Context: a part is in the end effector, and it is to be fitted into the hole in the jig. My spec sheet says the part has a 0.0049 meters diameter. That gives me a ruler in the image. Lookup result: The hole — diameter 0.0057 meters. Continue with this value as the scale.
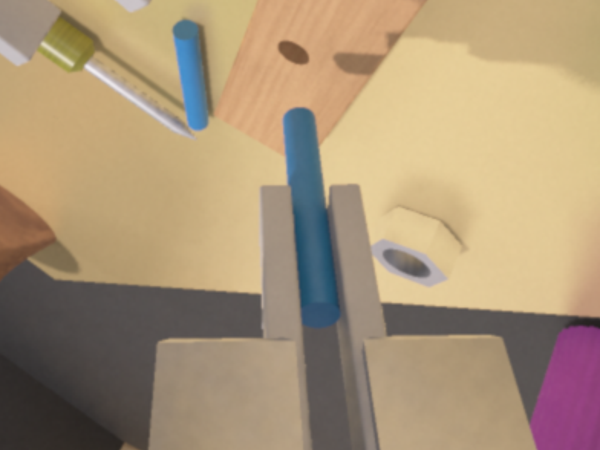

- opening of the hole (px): [293, 52]
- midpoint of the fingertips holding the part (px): [308, 209]
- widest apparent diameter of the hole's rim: 35 px
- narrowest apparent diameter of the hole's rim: 19 px
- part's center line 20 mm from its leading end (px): [309, 221]
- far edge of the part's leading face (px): [294, 131]
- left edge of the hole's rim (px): [278, 43]
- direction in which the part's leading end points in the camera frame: [0.00, -0.62, 0.79]
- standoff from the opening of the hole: 1.22 cm
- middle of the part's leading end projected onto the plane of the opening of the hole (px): [333, 58]
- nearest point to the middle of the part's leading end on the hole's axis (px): [258, 111]

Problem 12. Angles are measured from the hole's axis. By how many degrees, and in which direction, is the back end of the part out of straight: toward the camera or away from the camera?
27°, toward the camera

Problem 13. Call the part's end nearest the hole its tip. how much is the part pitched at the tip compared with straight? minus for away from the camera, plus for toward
-27°

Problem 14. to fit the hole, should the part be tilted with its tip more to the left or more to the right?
right

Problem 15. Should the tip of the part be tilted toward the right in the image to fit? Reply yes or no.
yes

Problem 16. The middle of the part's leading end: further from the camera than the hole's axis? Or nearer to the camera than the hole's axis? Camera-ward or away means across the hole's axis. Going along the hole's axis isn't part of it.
nearer

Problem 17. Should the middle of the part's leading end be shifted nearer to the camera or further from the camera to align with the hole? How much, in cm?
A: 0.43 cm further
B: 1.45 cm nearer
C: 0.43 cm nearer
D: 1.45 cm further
A

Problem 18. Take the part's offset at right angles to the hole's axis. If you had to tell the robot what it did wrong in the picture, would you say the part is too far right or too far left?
I'd say it's too far right.

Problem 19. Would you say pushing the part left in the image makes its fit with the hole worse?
No
